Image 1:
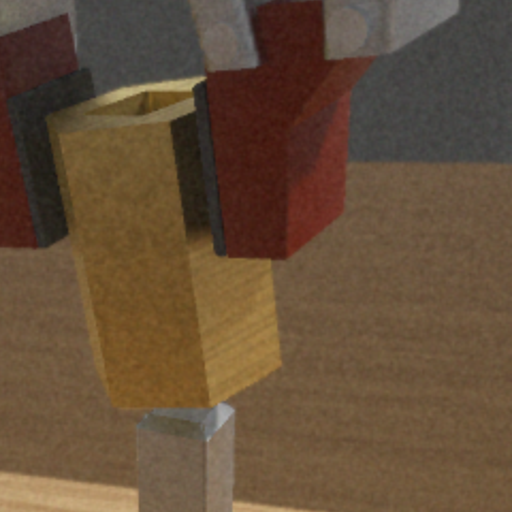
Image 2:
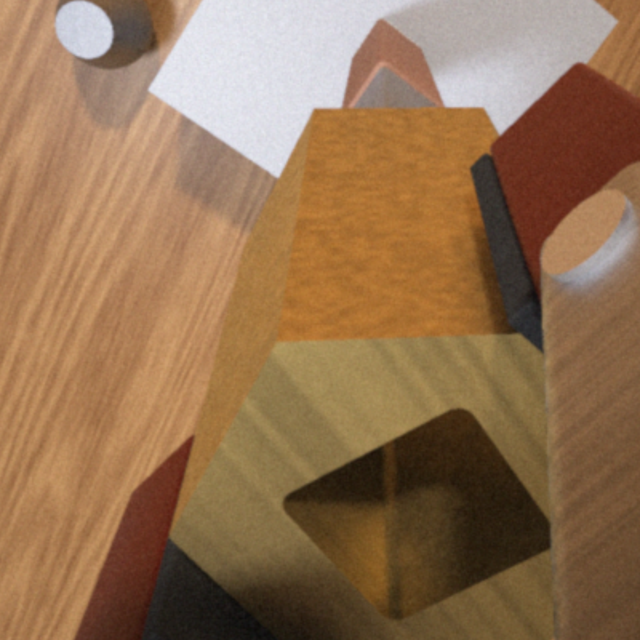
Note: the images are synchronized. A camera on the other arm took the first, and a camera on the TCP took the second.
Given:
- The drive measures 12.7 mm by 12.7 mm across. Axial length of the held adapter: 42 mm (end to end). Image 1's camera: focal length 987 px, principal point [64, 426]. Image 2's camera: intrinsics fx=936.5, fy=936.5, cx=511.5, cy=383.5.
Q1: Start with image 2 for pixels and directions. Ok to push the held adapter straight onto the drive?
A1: No. Swing the held adapter's rear end 8° toward the camera, pivoting on its leading end. Roll it 23° counterclockwise, as seen from its rear end. Then slide it straight on.
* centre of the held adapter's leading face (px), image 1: [185, 368]
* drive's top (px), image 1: [185, 407]
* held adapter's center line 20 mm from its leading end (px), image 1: [166, 249]
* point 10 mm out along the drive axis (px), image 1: [185, 350]
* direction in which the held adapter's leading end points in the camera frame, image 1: [0.20, 0.87, 0.46]
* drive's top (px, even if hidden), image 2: [401, 221]
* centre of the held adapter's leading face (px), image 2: [404, 241]
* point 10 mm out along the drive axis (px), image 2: [403, 249]
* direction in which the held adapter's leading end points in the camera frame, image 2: [-0.13, -0.55, 0.83]
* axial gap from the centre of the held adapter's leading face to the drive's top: 7 mm
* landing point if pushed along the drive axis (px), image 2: [402, 222]
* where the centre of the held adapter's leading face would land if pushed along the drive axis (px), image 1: [185, 407]
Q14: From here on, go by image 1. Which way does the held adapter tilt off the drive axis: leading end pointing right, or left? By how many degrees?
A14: 8° right
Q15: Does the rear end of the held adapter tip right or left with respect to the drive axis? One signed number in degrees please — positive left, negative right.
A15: 8
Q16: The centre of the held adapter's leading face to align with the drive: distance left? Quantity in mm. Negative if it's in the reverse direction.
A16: 0
